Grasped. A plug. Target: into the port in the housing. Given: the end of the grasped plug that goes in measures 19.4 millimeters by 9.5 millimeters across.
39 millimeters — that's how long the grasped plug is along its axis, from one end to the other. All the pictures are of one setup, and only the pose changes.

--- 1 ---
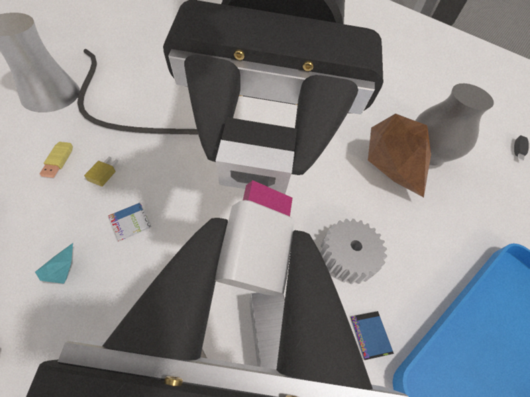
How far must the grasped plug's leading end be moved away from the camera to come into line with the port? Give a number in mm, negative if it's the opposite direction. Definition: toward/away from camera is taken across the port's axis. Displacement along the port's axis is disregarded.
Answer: 3.3

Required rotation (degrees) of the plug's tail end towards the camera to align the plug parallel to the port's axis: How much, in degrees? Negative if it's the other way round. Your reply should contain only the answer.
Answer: 0

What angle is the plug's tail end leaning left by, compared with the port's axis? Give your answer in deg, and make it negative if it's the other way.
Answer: 1
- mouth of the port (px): (252, 179)
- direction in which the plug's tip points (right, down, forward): [0.16, -0.88, 0.44]

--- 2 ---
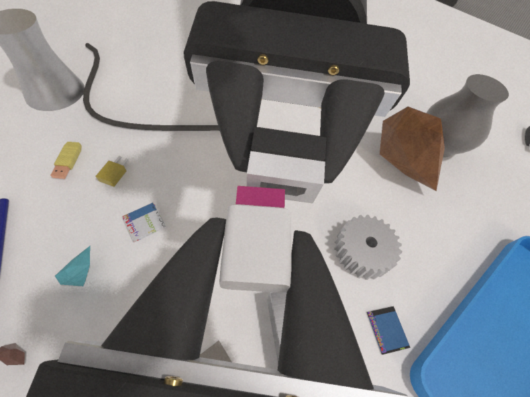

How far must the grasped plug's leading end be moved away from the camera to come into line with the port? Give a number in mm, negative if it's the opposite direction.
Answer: 2.4

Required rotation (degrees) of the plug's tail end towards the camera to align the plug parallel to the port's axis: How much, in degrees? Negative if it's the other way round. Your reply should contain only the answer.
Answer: -7

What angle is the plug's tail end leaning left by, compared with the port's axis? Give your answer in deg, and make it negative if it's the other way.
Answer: -4
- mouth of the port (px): (282, 189)
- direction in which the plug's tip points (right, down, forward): [0.05, -0.86, 0.51]
